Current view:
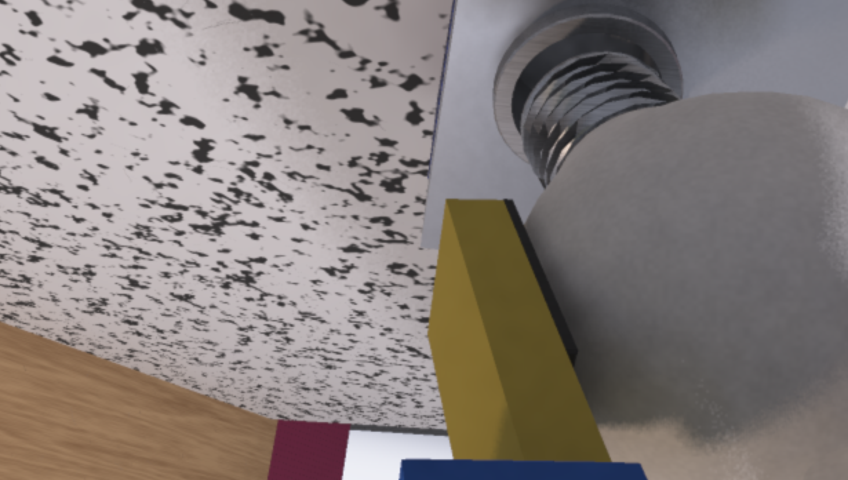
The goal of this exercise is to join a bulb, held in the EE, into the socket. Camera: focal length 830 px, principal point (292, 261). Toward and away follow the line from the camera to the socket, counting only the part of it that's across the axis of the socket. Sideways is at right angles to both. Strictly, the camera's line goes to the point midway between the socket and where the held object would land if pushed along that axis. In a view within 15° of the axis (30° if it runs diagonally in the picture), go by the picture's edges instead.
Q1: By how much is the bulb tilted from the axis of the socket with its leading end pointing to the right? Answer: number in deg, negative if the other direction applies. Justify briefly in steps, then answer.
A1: Leading end at (589, 116)
50 mm back along its center line: (702, 275)
If it were straight, that would be at (621, 298)
The difference has a component of 84.3 px to the right
At about 8.32 px/mm, that's 84.3 / 8.32 = 10.1 mm
Its tail end leans asin(10.1 / 50) = 12° that way, so its leading end points to the left
Answer: -12

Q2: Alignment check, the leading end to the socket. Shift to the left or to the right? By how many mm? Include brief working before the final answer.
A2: Leading end at (589, 116), socket at (585, 101)
Gap along the axis ≈ 6.0 mm
Pushed straight in, it lands at (587, 101)
Its miss has a component of 1.7 px to the right
Scale that way ≈ 5.8 px/mm
Offset = 1.7 / 5.8 = 0.3 mm
Answer: Left, 0.3 mm

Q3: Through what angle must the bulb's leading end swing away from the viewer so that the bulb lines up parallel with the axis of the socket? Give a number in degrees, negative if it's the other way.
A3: -1

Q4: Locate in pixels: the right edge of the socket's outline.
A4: (663, 84)

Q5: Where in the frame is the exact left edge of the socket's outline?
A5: (512, 117)

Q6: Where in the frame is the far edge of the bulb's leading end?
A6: (599, 171)

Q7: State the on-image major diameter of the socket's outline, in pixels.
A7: 154 px

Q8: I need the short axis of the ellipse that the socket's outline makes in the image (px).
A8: 127 px

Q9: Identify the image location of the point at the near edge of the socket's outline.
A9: (574, 35)

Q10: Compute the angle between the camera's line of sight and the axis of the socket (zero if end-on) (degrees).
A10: 28°

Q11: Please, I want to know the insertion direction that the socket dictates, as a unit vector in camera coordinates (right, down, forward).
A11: [0.19, -0.62, 0.76]

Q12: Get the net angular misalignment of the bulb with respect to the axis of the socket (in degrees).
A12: 12°
